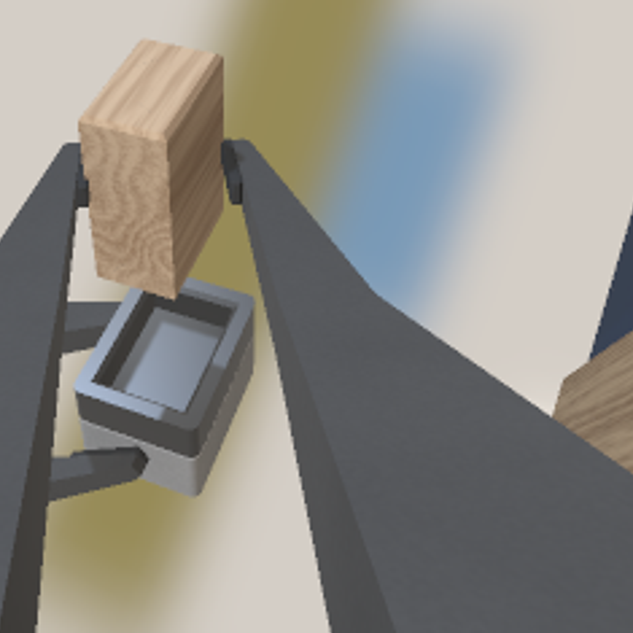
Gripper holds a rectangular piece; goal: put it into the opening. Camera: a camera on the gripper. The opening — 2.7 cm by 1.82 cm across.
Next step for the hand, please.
It's lined up and straight, so guide it straight in.
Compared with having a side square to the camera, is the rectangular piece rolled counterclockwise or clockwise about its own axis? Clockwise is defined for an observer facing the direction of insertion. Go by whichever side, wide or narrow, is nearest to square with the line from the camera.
clockwise
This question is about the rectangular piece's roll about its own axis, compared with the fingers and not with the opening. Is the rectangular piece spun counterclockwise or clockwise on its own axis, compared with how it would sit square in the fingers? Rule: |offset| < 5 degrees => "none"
clockwise
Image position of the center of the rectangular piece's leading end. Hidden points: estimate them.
[162, 245]
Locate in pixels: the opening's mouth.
[167, 341]
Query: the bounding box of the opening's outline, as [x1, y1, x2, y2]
[97, 281, 233, 408]
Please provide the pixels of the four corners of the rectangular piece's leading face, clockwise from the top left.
[154, 197], [218, 214], [172, 298], [104, 277]
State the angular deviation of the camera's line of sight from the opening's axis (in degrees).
39 degrees
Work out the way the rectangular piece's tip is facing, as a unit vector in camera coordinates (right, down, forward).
[0.04, 0.77, 0.63]
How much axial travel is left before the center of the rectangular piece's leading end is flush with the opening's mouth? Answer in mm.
28.4 mm
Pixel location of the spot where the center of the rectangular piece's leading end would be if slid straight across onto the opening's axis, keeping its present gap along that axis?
[161, 242]
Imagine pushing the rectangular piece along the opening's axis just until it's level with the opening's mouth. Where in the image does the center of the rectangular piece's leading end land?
[169, 344]
